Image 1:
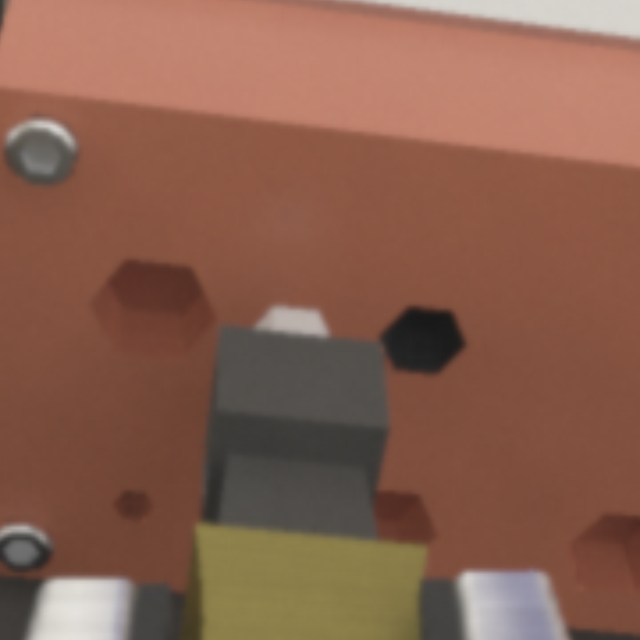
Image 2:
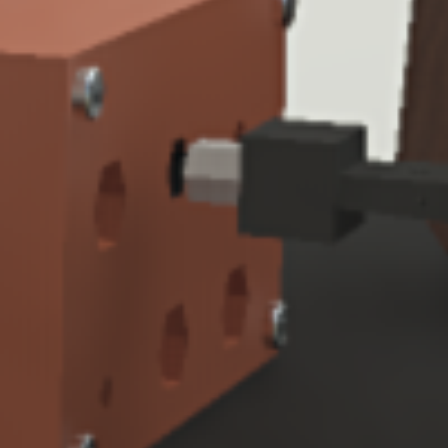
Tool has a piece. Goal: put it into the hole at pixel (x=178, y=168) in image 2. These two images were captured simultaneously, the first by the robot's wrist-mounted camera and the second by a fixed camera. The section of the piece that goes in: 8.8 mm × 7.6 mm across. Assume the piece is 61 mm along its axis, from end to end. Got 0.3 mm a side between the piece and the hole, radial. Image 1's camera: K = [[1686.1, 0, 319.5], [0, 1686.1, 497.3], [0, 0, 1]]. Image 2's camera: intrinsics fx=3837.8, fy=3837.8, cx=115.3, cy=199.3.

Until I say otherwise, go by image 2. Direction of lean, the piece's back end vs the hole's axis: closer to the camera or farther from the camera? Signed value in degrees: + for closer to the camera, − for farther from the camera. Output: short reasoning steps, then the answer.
If it were straight, the piece would be seen about 72° from end-on
It's seen about 72° from end-on
Its back end leans 72 - 72 = 0°
Answer: 0
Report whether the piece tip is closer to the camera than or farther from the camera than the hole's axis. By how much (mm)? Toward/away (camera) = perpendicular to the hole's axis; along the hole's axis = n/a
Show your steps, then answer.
Image 2: leading end at (193, 169), hole at (178, 168)
Image 1: leading end at (290, 340), hole at (423, 341)
Let g be the gap along the axis, d the offset away from image 2's camera, and s the offset downward in image 2
s ≈ 0.1 mm
In image 2 it looks 2.1 mm out along the axis: 0.95 g + 0.31 d = 2.1
In image 1 it looks -12.8 mm across the axis (right is positive): 0.88 d - 0.47 s = -12.8
Solving: g = 6.9 mm, d = -14.5 mm
Answer: Closer, 14.5 mm
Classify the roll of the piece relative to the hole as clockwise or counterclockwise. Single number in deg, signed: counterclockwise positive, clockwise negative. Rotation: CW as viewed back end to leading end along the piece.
0
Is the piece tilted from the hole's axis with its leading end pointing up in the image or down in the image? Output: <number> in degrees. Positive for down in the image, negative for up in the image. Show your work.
Leading end at (193, 169)
30 mm back along its center line: (409, 188)
If it were straight, that would be at (409, 188)
The difference has a component of 0.0 px up in the image
At about 7.59 px/mm, that's 0.0 / 7.59 = 0.0 mm
Its back end leans asin(0.0 / 30) = 0° that way
Answer: 0
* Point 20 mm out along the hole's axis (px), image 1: (438, 460)
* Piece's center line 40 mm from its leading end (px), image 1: (295, 622)
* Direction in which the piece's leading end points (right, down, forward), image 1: [-0.02, -0.63, 0.78]
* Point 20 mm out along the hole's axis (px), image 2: (316, 180)
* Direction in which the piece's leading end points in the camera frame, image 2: [-0.94, -0.09, 0.33]
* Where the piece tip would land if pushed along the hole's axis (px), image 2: (144, 165)
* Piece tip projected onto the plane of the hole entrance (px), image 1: (289, 301)
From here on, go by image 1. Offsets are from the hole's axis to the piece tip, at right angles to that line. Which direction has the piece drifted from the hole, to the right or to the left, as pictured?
It has drifted to the left.
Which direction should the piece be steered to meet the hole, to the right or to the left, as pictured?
It should be steered to the right.
